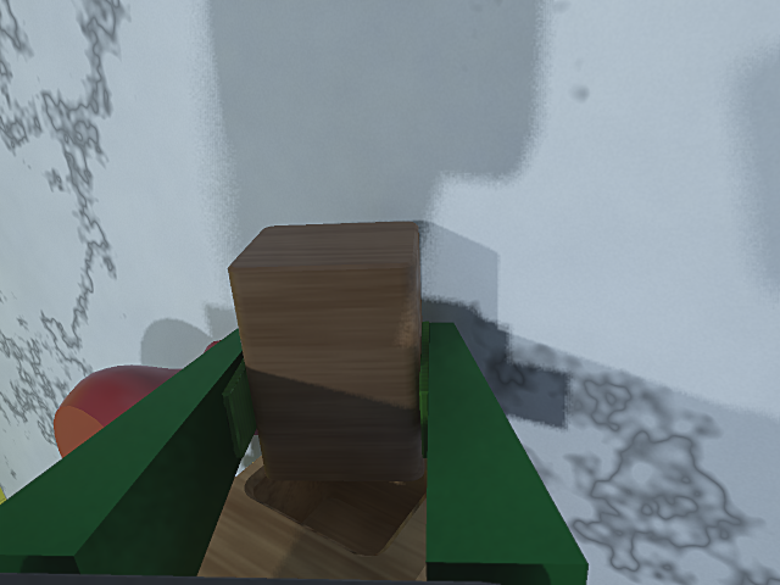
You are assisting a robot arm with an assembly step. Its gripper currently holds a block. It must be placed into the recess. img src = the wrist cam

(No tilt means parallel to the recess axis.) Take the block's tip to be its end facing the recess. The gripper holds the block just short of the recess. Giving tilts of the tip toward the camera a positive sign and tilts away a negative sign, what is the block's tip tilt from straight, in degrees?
+1.6°

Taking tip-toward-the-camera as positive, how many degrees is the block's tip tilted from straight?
1.6 degrees

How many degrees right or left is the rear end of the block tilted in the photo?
1.5° left.

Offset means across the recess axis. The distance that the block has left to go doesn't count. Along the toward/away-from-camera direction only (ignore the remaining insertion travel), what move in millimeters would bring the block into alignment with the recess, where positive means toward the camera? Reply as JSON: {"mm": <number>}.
{"mm": 4.5}

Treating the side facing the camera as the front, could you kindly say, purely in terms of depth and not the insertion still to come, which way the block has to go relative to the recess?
Toward the front

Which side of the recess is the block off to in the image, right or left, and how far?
Right, 2.7 mm

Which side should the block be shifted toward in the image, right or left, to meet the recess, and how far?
Left, 2.7 mm

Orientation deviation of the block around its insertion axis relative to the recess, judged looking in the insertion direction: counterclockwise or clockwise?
counterclockwise
